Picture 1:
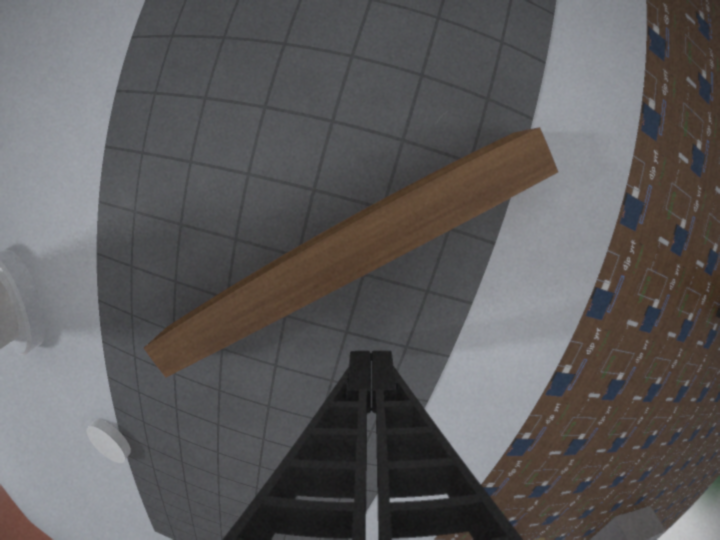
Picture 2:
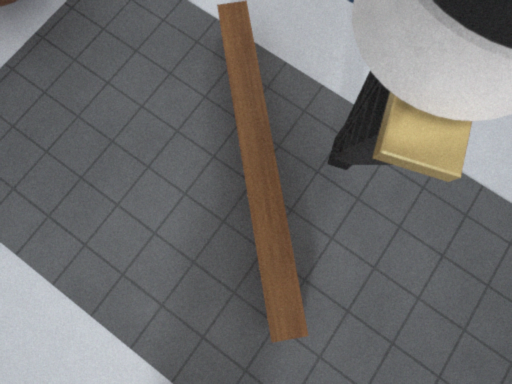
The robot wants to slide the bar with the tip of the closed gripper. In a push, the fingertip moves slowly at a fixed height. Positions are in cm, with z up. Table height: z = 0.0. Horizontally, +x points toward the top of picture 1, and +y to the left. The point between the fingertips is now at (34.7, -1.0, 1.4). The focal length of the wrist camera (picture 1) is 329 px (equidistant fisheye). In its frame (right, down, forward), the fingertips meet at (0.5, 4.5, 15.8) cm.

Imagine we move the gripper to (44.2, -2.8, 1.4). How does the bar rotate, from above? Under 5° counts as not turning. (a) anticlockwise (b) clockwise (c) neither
a
